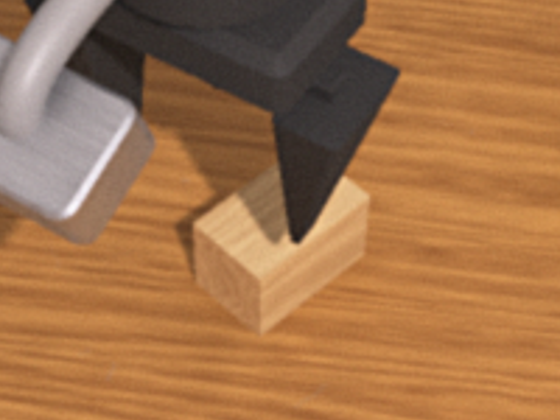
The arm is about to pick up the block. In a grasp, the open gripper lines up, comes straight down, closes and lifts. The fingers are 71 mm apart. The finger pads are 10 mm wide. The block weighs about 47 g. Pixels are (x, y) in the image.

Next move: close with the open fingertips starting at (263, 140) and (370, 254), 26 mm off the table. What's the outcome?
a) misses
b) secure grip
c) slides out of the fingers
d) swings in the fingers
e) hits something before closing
b
